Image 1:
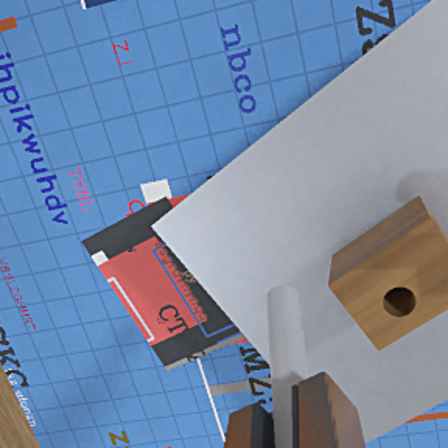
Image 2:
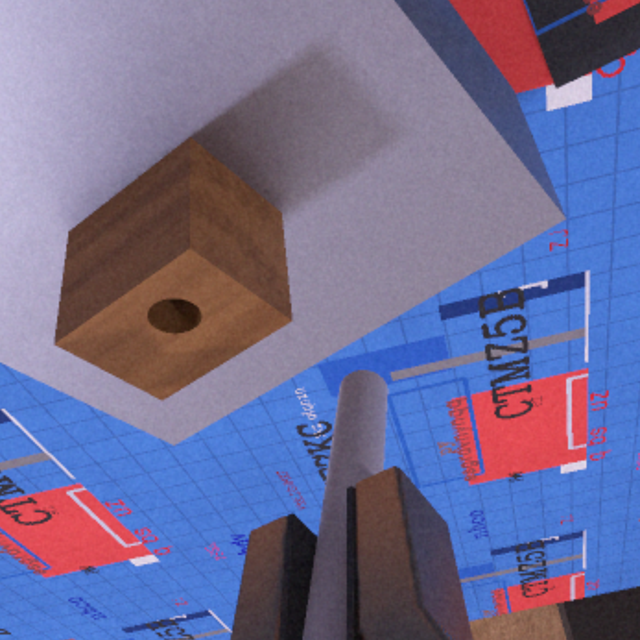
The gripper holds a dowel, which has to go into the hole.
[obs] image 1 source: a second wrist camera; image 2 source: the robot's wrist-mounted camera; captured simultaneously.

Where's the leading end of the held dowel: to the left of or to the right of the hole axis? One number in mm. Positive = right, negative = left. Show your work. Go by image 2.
Tip at x=363, y=390, hole at x=174, y=316
Gap along the axis ≈ 18.2 mm
Pushed straight in, it lands at x=353, y=323
Its miss has a component of 177.3 px right
Scale that way ≈ 4.68 px/mm
Offset = 177.3 / 4.68 = 37.9 mm
=> +37.9
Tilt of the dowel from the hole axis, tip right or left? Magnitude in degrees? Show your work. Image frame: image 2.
Tip at x=363, y=390
50 mm back along its center line: x=345, y=566
If it were straight, that would be at x=401, y=628
The difference has a component of 58.0 px left
At about 6.1 px/mm, that's 58.0 / 6.1 = 9.5 mm
Its back end leans asin(9.5 / 50) = 11° that way, so its tip points right
=> Right, 11°
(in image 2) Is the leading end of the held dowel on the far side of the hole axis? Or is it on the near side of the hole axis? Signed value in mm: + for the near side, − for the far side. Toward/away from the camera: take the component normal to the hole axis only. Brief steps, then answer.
Image 2: tip at x=363, y=390, hole at x=174, y=316
Image 1: tip at x=282, y=297, hole at x=399, y=302
Let g be the gap along the axis, d the offset away from image 2's camera, and s the offset to the right in image 2
s ≈ 37.9 mm
In image 2 it looks 14.5 mm out along the axis: 0.75 g + 0.65 d - 0.09 s = 14.5
In image 1 it looks -7.7 mm out along the axis: 0.39 g - 0.89 d - 0.24 s = -7.7
Solving: g = 18.3 mm, d = 6.4 mm
=> -6.4
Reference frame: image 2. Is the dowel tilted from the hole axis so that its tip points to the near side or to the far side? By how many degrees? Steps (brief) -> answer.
If it were straight, the dowel would be seen about 55° from end-on
It's seen about 33° from end-on
Its back end leans 55 - 33 = 22° to the near side, so its tip points to the far side
=> Far side, 22°
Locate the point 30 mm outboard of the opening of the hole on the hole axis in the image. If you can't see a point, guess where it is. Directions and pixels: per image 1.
x=406, y=342
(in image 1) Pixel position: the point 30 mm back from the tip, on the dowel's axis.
x=289, y=374
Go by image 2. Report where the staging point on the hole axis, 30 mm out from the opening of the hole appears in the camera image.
x=172, y=437
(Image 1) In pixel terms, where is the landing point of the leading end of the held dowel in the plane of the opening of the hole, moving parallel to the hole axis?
x=289, y=277
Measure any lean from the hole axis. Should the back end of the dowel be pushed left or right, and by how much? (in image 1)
Left, 11°
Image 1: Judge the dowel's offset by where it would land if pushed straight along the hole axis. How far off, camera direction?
6.7 mm too close to the camera.
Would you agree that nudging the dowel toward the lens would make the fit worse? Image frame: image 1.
Yes
